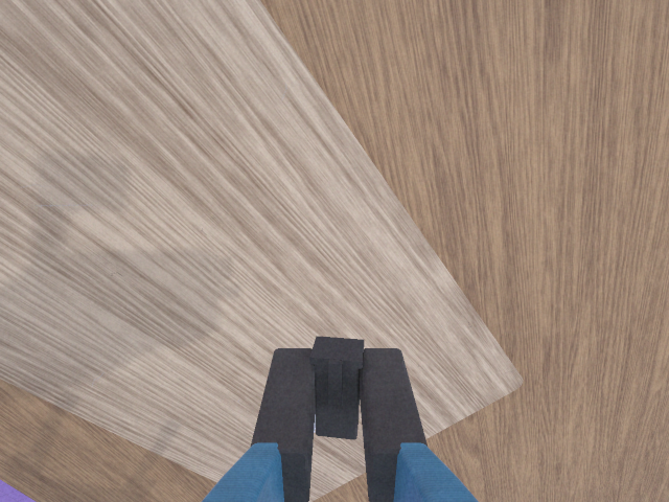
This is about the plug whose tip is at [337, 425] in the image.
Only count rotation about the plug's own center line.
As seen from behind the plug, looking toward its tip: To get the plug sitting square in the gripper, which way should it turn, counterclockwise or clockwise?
counterclockwise

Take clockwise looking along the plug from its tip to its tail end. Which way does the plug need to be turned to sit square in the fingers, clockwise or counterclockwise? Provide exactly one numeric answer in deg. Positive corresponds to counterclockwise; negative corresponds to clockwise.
-8
